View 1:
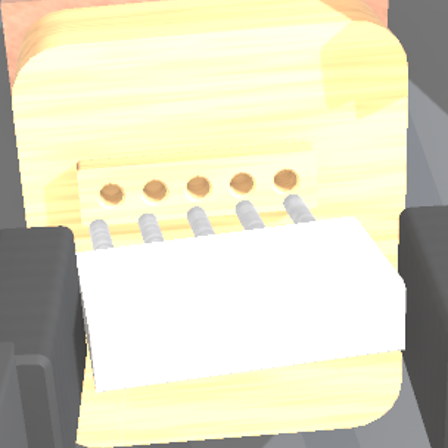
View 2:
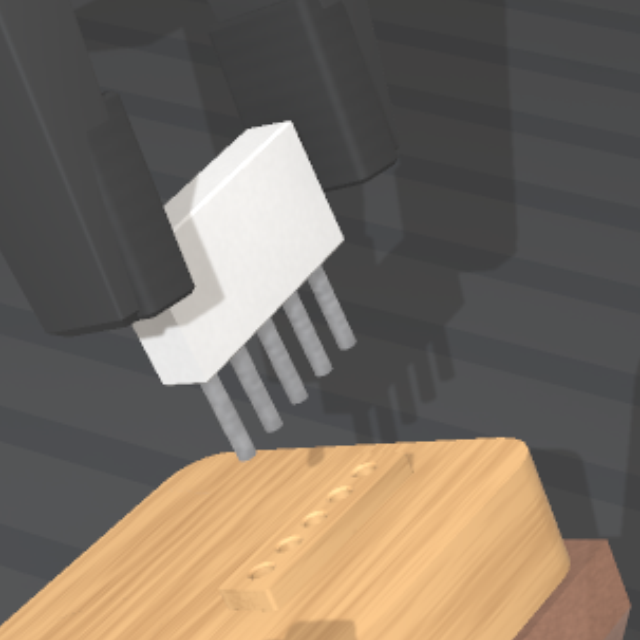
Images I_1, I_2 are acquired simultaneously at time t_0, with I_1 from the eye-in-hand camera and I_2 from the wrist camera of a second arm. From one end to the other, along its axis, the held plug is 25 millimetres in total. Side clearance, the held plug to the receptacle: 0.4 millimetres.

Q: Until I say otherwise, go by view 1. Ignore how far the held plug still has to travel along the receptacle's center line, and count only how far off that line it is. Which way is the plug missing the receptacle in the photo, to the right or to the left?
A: It's missing it to the left.

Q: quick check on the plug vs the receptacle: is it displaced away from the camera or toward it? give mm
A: toward the camera, 3.9 mm

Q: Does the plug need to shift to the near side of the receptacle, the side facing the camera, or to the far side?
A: far

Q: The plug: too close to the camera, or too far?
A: Too close

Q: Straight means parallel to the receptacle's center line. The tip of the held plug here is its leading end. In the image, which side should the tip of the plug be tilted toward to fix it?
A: Right

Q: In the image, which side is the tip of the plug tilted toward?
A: Left
